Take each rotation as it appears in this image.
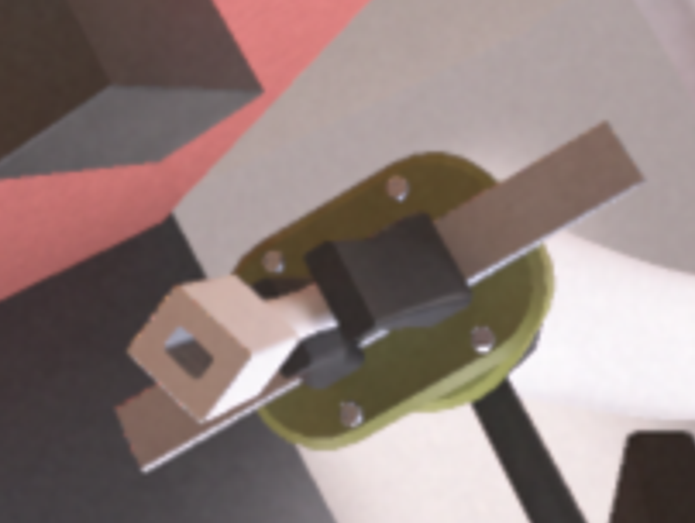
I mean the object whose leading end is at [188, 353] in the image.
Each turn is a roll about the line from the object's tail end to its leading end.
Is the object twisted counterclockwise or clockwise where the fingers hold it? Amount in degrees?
counterclockwise, 22°
